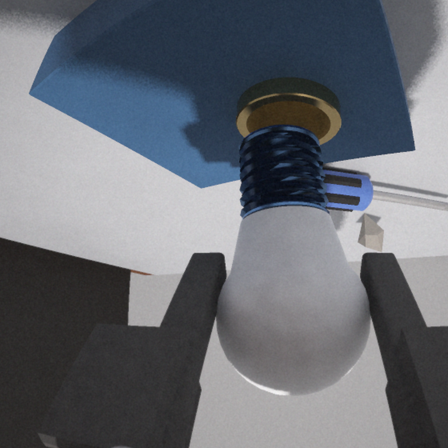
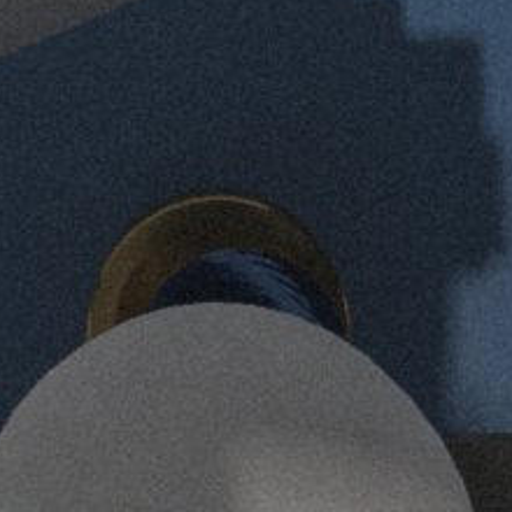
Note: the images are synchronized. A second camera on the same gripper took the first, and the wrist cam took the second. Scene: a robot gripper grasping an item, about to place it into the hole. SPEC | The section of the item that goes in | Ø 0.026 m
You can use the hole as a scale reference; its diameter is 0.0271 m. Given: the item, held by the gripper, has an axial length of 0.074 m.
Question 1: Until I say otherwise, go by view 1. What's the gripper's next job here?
Swing the item's back end 5° to the left, pivoting on its leading end. Move the item 2.7 mm to the right. Then guide it straight in.
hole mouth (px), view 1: (288, 125)
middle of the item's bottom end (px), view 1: (279, 145)
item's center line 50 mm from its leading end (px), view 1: (292, 306)
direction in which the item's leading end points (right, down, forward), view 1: [-0.08, -0.98, 0.19]
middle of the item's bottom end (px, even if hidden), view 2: (243, 351)
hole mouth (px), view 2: (218, 333)
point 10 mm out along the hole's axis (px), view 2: (221, 359)
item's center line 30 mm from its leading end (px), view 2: (232, 461)
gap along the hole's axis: 7.4 mm
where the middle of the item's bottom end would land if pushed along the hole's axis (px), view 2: (240, 332)
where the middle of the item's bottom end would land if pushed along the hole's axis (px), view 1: (279, 126)

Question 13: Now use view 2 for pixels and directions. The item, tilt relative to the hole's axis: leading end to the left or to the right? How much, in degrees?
right, 5°

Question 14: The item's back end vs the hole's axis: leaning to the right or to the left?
left
